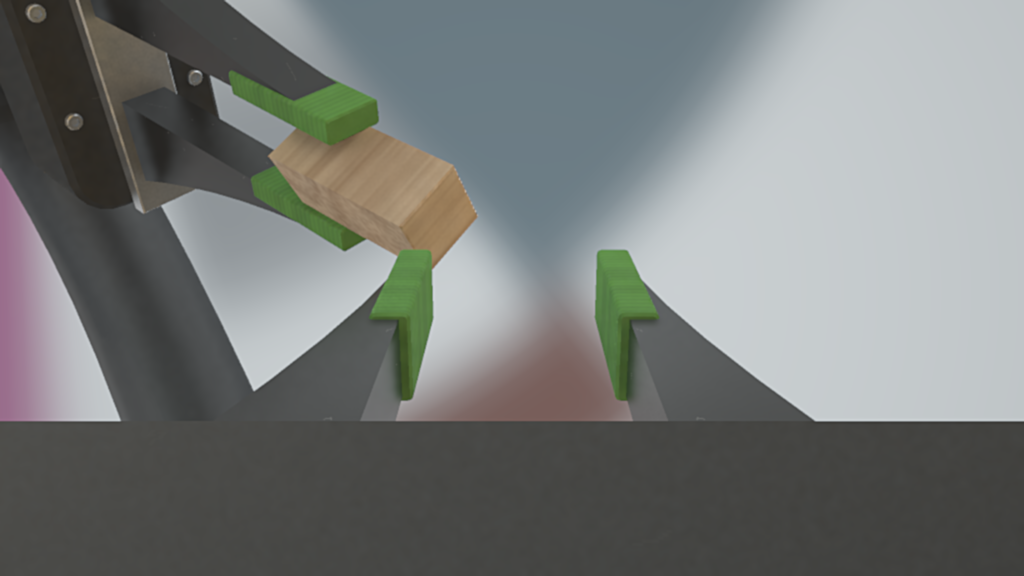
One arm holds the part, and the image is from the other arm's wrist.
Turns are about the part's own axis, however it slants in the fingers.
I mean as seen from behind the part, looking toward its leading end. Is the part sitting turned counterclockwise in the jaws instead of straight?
No
